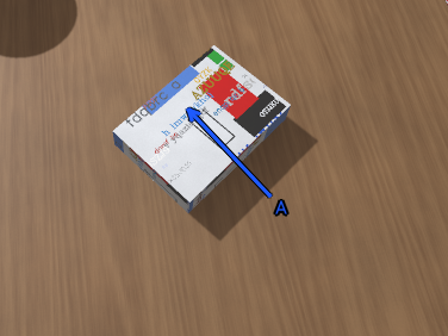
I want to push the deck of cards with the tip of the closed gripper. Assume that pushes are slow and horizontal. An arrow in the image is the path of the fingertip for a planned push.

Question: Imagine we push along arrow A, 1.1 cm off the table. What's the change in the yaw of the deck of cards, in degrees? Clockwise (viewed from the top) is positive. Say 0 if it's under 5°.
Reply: 0
